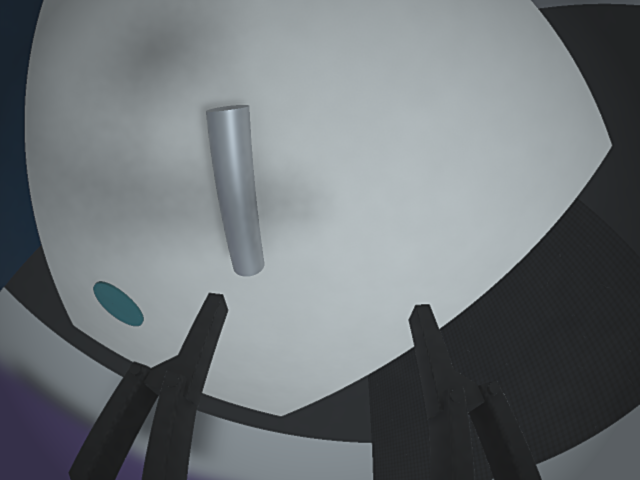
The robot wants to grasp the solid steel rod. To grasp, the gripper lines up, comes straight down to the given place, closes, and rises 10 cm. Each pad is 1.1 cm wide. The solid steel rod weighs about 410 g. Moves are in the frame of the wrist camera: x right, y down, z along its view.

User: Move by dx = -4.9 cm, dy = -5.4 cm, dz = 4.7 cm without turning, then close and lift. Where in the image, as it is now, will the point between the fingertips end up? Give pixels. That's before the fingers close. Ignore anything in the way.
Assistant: (236, 196)

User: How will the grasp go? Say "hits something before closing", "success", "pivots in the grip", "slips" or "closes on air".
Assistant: slips

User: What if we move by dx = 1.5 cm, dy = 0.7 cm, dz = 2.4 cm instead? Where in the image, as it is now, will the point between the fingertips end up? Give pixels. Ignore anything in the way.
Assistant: (350, 309)

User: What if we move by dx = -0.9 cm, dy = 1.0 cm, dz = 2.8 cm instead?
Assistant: (301, 313)
